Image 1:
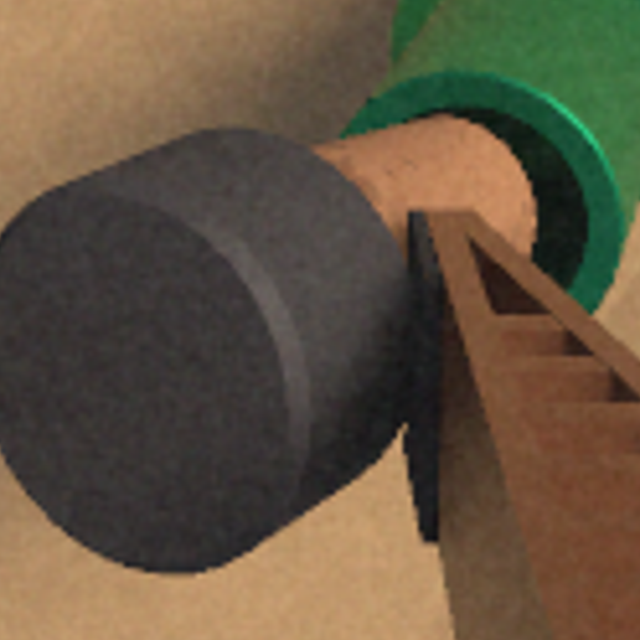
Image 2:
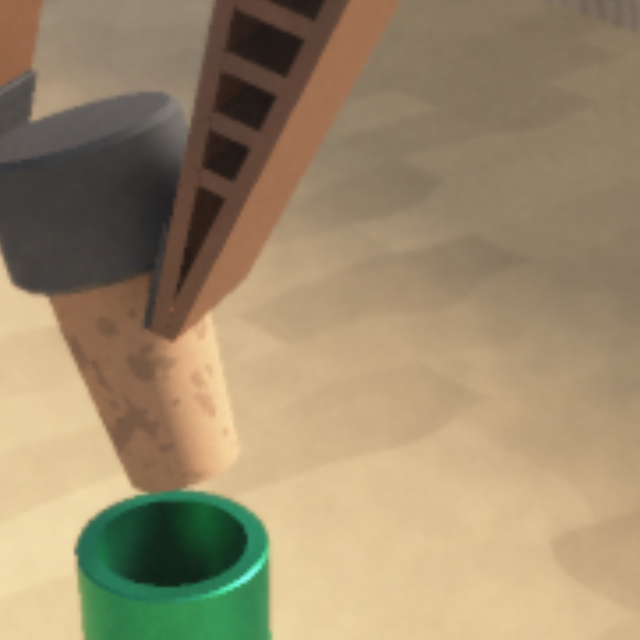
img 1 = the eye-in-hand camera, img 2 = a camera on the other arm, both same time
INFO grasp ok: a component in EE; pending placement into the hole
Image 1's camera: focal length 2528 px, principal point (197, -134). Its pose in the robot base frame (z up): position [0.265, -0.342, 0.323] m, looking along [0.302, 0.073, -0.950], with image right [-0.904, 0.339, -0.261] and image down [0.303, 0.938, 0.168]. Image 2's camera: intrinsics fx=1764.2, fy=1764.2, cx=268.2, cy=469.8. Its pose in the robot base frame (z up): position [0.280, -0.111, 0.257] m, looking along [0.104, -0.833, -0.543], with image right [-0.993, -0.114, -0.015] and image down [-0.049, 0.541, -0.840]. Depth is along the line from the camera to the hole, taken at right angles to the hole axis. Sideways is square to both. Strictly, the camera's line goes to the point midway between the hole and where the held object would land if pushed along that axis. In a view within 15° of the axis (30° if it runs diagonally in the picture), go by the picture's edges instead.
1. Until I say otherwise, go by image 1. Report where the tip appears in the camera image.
(450, 207)

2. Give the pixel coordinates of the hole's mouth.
(468, 220)

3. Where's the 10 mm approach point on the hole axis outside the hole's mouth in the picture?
(448, 259)

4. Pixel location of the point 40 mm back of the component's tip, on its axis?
(167, 358)

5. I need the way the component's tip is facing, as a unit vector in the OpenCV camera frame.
[0.54, -0.13, 0.83]

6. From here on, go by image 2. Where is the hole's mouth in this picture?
(172, 541)

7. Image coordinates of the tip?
(184, 465)

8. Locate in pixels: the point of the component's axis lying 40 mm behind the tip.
(86, 165)

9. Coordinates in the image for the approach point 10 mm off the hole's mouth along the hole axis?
(168, 476)

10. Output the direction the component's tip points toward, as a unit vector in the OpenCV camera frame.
[0.27, 0.88, 0.39]

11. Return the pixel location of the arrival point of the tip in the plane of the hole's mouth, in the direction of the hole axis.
(187, 525)

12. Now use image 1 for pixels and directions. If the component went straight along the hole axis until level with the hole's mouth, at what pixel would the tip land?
(469, 173)

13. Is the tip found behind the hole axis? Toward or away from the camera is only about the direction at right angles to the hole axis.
No

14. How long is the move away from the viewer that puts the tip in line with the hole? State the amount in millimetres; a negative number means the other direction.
+4

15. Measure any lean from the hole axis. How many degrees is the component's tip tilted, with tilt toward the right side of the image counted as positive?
16.0°

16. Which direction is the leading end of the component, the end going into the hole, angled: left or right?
right

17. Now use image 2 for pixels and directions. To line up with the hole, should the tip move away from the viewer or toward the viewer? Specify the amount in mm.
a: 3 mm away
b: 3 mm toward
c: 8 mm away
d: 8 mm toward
b

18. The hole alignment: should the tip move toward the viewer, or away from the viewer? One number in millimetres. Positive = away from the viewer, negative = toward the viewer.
-3

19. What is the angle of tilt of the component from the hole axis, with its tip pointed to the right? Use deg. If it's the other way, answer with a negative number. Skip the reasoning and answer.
+14.2

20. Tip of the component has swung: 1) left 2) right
2
